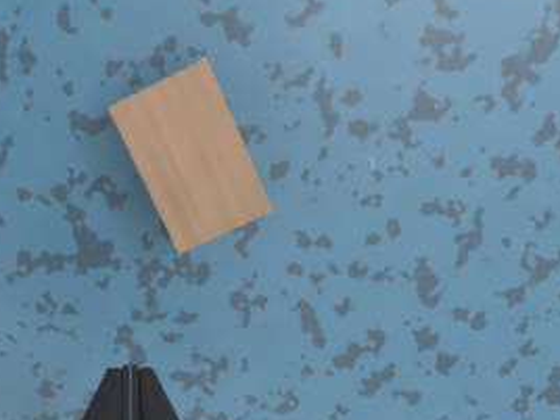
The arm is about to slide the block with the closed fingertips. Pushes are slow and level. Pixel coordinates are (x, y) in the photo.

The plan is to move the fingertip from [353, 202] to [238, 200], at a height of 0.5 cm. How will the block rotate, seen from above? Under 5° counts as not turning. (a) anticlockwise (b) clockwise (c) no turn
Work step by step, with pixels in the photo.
In the photo, it goes mostly left.
The center of mass is at [189, 156].
The push's line passes below the center of mass.
Pushing left, below the center of mass, turns it clockwise.
Answer: b
